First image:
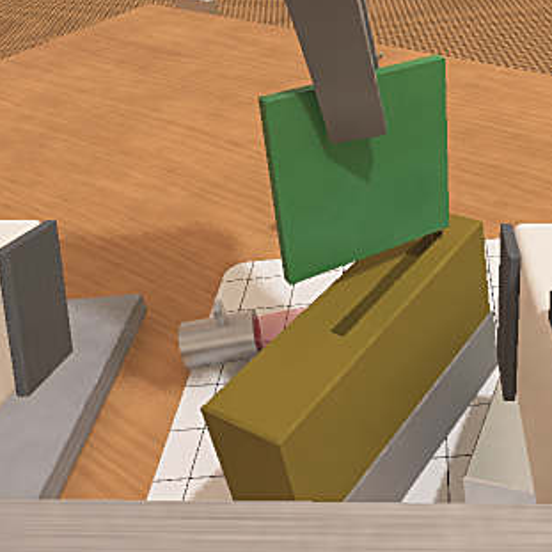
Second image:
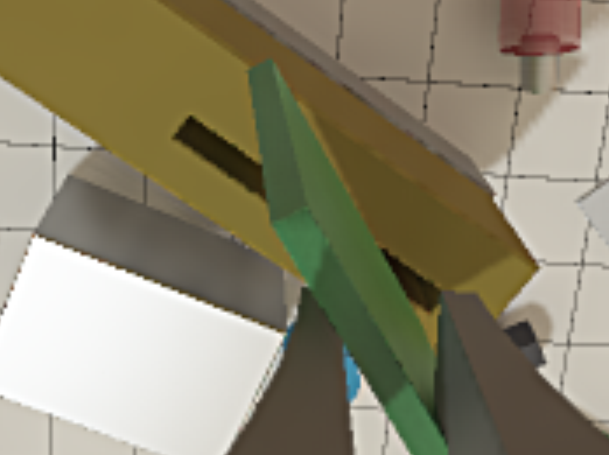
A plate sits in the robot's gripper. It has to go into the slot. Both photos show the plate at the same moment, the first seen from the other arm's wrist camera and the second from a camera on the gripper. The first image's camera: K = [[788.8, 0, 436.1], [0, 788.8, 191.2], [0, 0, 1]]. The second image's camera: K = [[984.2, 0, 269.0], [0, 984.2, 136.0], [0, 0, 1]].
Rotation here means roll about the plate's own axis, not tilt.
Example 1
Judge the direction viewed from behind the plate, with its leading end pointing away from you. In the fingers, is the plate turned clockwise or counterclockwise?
Counterclockwise
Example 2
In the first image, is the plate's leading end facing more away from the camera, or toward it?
Away
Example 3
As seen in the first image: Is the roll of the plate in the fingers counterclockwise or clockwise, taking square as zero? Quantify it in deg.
Counterclockwise, 30°
